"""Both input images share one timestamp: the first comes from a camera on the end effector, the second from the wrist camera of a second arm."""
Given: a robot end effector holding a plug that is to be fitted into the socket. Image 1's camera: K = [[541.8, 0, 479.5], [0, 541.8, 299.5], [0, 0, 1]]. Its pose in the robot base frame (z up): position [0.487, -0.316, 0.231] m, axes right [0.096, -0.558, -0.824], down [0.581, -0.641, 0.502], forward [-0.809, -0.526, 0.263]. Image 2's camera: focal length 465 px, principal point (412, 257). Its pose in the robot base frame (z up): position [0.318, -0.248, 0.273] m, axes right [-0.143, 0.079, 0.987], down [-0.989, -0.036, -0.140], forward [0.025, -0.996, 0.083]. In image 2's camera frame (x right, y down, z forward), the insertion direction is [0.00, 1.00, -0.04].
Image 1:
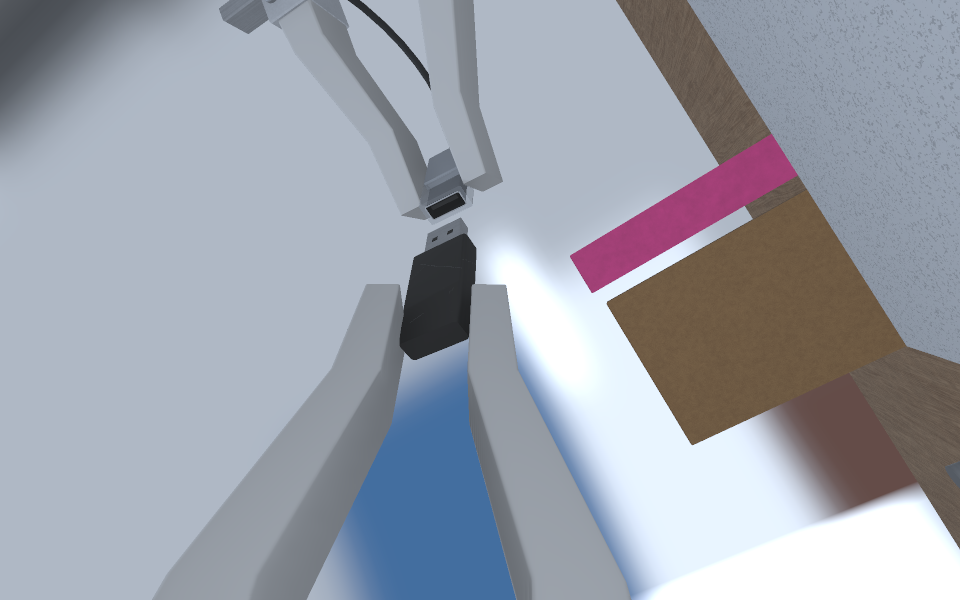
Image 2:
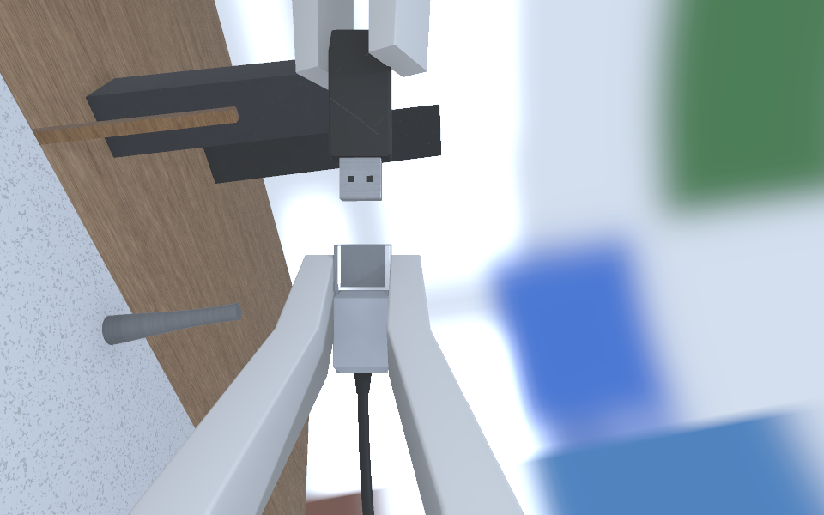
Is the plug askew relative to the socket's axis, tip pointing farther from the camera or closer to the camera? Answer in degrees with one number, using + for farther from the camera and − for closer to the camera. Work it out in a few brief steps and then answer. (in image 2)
Tip at (361, 200)
30 mm back along its center line: (360, 97)
If it were straight, that would be at (361, 98)
The difference has a component of 0.3 px closer to the camera
At about 1.29 px/mm, that's 0.3 / 1.29 = 0.2 mm
Its rear end leans asin(0.2 / 30) = 0° that way
Answer: 0
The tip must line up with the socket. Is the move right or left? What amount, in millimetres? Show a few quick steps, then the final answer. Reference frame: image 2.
Tip at (361, 200), socket at (363, 244)
Gap along the axis ≈ 13.2 mm
Pushed straight in, it lands at (360, 245)
Its miss has a component of 2.5 px left
Scale that way ≈ 3.5 px/mm
Offset = 2.5 / 3.5 = 0.7 mm
Answer: 0.7 mm right
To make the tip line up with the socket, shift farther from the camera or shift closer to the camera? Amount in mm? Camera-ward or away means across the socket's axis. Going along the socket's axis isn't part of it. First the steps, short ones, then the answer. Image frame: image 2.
Image 2: tip at (361, 200), socket at (363, 244)
Image 1: tip at (447, 230), socket at (445, 205)
Let g be the gap along the axis, d the offset away from image 2's camera, and s the offset to the right in image 2
s ≈ -0.7 mm
In image 2 it looks 13.0 mm out along the axis: 1.0 g - 0.06 d = 13.0
In image 1 it looks 1.7 mm across the axis (right is positive): 0.7 d - 0.71 s = 1.7
Solving: g = 13.1 mm, d = 1.7 mm
Answer: 1.7 mm closer
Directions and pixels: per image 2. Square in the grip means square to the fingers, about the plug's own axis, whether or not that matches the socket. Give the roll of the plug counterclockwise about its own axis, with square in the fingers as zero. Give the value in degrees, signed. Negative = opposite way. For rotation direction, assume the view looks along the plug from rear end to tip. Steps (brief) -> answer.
Across its tip, its midline runs from (340, 200) to (381, 199)
Square in the fingers, that would run from (344, 201) to (378, 198)
So it's rolled about 29° counterclockwise
Answer: 29
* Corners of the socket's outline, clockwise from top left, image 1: (425, 208), (458, 191), (466, 203), (433, 219)
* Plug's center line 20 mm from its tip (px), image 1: (442, 269)
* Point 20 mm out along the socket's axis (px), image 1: (440, 240)
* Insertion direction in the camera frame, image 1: [0.02, -0.65, 0.76]
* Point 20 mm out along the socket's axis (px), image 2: (363, 175)
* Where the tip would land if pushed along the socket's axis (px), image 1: (450, 208)
